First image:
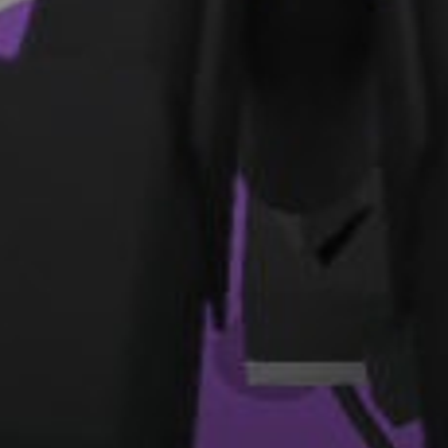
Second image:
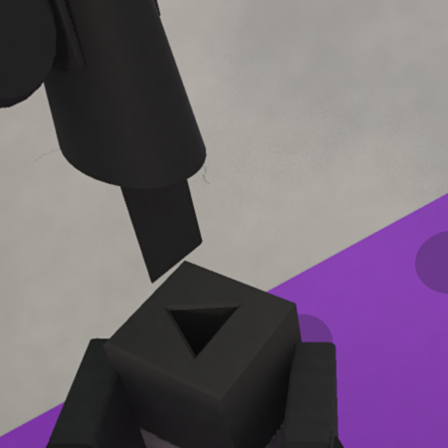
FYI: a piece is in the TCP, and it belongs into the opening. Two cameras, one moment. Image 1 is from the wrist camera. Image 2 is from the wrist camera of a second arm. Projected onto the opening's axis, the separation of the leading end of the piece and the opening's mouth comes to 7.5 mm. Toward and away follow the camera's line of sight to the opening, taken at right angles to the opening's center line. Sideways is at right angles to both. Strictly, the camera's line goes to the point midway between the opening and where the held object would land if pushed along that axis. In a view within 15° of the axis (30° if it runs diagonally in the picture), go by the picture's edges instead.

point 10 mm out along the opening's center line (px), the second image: (183, 261)
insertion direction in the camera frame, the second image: [0.05, 0.75, 0.66]
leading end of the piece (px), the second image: (164, 255)
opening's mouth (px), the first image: (325, 228)
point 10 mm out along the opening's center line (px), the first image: (326, 176)
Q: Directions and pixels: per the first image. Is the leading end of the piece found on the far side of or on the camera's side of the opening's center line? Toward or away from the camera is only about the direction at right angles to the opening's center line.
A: camera's side
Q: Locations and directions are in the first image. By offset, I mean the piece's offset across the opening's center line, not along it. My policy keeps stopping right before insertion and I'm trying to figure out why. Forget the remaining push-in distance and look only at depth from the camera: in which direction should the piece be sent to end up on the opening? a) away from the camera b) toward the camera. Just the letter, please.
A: a
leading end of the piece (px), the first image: (309, 226)
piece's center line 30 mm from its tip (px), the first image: (308, 26)
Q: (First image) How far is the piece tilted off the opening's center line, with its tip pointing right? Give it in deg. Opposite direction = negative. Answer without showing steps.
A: 0
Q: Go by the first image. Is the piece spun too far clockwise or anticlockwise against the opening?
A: clockwise
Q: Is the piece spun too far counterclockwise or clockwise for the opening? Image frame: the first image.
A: Clockwise
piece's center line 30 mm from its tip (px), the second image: (93, 16)
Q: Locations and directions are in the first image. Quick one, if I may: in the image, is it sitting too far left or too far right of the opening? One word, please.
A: left
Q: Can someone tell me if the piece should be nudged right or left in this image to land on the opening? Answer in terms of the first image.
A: It should be nudged right.
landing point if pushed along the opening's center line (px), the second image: (177, 299)
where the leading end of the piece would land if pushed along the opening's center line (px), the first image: (309, 263)
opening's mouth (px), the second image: (200, 321)
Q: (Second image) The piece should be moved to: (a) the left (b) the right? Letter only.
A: b
